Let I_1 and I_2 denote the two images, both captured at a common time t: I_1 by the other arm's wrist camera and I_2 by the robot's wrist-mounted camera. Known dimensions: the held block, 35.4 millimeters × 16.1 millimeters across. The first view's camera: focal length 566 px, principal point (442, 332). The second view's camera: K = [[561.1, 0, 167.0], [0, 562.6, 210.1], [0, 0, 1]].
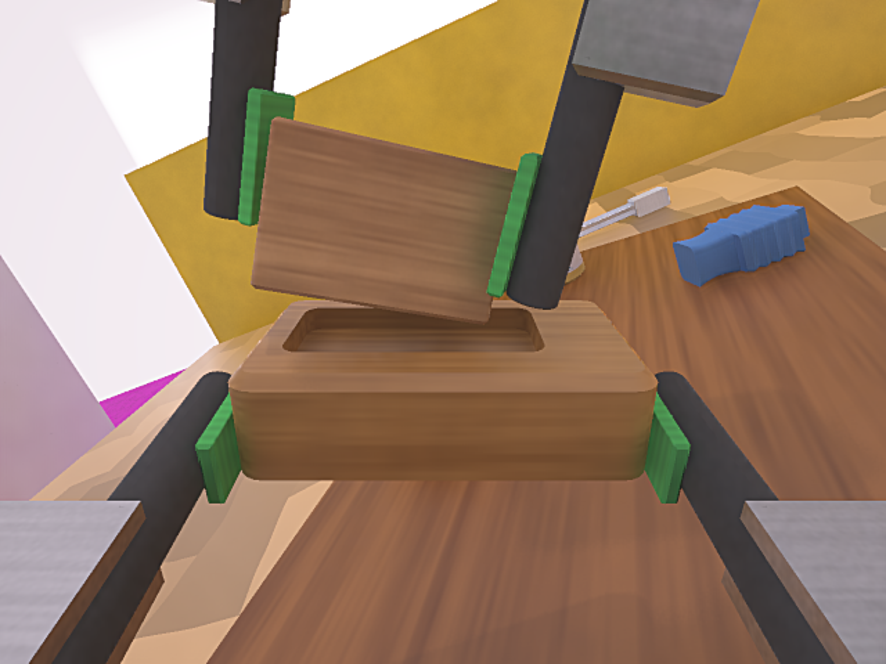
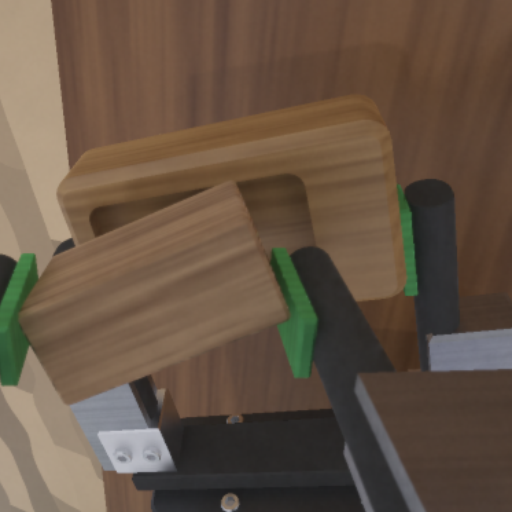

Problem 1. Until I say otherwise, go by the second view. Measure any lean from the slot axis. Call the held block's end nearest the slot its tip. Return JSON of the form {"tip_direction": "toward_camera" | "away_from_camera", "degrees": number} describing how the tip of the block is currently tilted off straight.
{"tip_direction": "away_from_camera", "degrees": 14}
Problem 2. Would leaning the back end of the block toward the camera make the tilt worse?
Yes
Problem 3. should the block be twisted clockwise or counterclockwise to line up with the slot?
clockwise
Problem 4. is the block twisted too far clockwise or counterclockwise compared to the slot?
counterclockwise
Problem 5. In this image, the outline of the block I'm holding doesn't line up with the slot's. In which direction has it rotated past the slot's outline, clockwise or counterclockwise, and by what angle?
Counterclockwise, 10°.
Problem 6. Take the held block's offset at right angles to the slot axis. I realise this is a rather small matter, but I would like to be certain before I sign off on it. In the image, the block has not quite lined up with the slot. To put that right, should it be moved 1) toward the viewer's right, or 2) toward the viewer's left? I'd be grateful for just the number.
1
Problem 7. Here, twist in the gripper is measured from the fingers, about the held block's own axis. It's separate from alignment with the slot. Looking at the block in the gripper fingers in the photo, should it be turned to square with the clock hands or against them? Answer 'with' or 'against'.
with
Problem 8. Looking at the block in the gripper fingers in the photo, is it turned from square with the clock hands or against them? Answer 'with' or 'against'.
against
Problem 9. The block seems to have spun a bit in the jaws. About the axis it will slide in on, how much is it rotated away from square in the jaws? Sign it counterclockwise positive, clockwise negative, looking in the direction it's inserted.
24°
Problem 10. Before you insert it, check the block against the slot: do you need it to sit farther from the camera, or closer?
Closer
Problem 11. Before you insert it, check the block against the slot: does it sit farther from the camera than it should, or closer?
Farther
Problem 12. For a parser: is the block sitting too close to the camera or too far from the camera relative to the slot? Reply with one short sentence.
It is too far from the camera.
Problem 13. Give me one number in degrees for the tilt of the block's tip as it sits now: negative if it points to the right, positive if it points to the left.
+5°
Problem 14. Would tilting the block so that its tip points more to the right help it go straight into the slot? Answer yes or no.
yes
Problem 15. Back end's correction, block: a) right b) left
b
